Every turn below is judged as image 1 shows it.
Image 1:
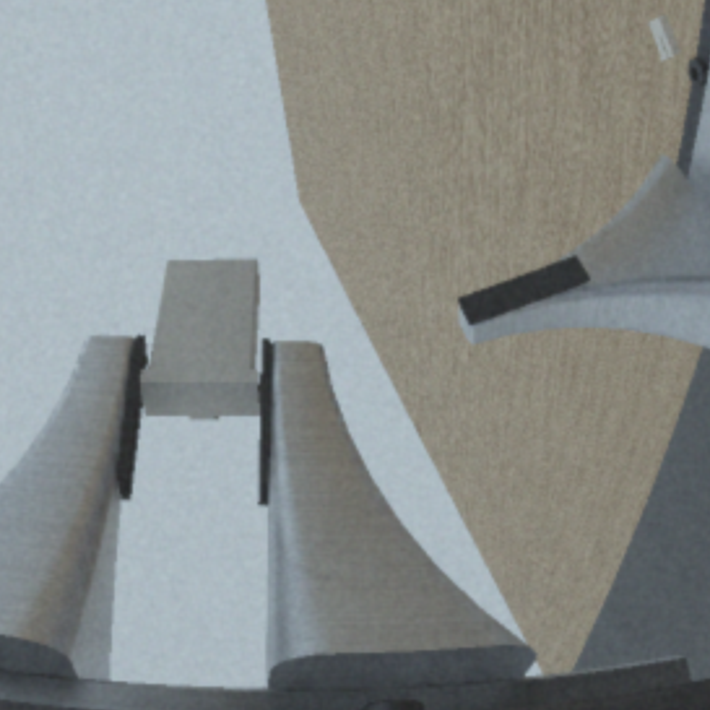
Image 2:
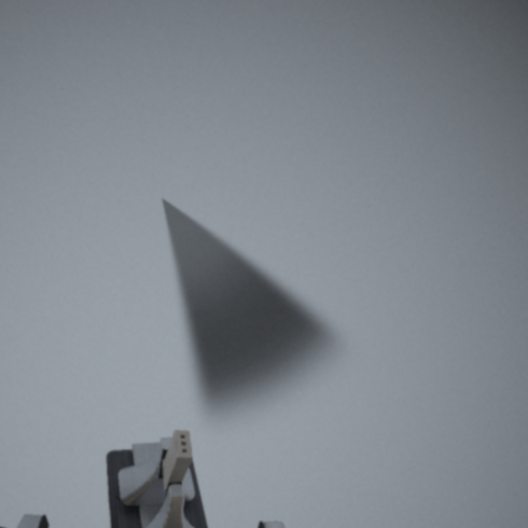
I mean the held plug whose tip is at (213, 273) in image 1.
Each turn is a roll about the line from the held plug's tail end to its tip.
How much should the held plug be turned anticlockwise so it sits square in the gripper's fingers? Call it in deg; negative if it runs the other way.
-5
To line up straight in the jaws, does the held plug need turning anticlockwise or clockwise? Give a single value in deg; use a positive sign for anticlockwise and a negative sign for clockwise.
-5
